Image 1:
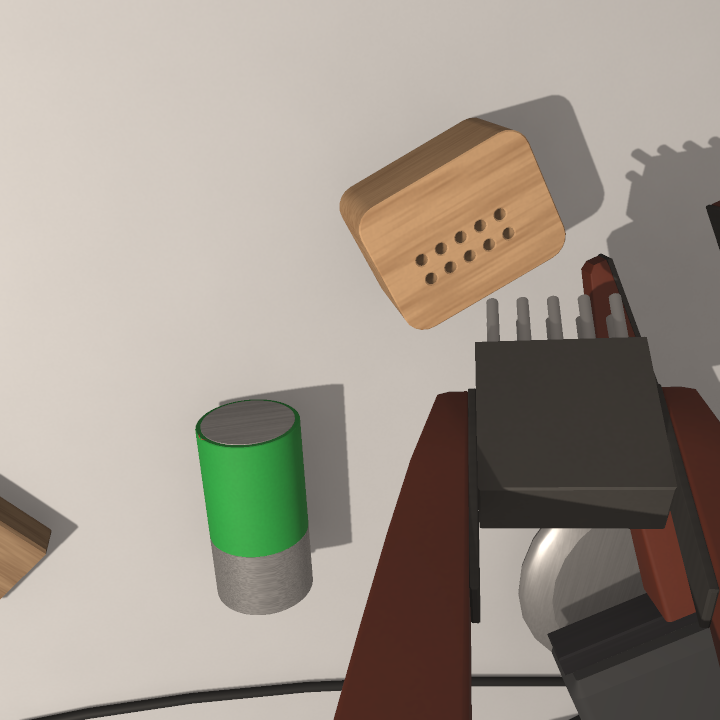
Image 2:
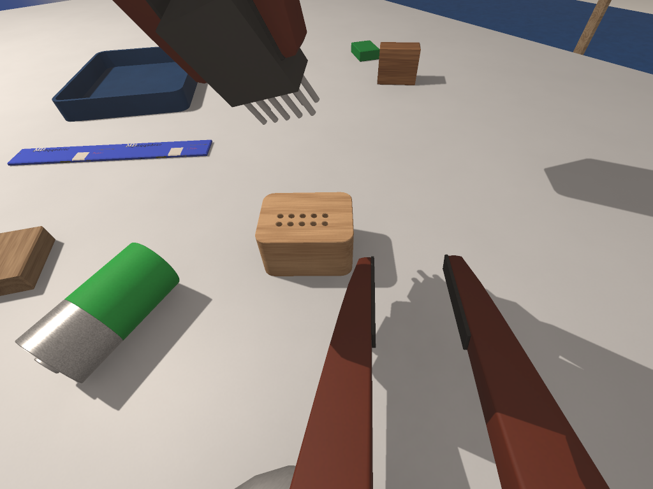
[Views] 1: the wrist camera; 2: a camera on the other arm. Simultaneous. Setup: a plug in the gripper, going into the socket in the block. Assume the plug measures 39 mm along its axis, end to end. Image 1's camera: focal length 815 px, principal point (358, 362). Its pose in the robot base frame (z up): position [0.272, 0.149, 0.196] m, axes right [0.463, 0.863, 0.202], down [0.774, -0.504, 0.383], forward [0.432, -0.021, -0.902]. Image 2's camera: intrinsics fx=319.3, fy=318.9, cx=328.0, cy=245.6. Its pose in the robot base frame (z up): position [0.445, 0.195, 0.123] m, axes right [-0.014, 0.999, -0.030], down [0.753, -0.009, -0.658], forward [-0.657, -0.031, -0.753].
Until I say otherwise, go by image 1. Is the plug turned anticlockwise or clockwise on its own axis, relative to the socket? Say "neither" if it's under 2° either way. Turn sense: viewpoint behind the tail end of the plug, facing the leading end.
Clockwise
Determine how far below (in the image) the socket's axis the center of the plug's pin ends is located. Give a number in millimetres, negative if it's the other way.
-1.5
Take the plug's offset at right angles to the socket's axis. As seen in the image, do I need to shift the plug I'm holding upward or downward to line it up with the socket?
downward
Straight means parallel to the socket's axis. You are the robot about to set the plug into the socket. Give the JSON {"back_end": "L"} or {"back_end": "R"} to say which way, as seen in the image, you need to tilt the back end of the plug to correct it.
{"back_end": "R"}
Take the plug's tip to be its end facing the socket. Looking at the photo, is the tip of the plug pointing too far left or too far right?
It's pointing too far right.
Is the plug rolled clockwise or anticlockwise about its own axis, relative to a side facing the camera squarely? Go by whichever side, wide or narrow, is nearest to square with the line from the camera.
Clockwise
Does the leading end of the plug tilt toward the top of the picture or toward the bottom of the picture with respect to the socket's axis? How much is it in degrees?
27° up
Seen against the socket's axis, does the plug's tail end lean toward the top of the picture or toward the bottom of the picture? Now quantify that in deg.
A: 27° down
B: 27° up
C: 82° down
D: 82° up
A
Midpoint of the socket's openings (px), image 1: (465, 246)
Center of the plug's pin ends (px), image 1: (552, 310)
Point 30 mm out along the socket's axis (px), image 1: (515, 286)
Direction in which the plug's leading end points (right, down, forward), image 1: [0.08, -0.76, 0.64]
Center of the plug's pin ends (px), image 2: (289, 111)
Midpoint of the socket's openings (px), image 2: (302, 219)
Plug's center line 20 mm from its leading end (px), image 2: (249, 63)
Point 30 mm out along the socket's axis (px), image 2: (295, 161)
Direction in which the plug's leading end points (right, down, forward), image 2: [0.47, 0.35, 0.81]
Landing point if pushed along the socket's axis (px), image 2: (302, 216)
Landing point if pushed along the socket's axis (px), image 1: (462, 240)
